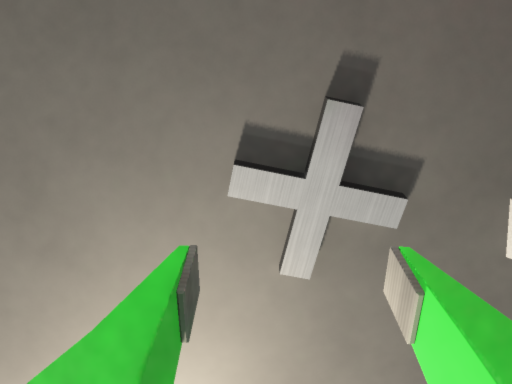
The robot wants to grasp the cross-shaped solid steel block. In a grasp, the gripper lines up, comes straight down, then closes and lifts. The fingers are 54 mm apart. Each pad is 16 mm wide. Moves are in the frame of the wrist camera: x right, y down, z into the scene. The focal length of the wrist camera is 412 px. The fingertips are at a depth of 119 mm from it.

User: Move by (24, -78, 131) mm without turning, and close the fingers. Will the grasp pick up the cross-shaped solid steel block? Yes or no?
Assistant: No

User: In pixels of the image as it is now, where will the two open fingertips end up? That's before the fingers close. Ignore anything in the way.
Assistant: (267, 98) and (356, 99)

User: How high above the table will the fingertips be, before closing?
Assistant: 5 mm

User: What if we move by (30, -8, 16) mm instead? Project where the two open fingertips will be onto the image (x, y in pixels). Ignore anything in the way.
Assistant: (298, 233) and (463, 234)

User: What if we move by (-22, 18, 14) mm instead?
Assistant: (136, 316) and (304, 317)

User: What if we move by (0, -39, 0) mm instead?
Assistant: (198, 131) and (386, 132)

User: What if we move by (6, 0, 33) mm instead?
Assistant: (228, 251) and (374, 251)
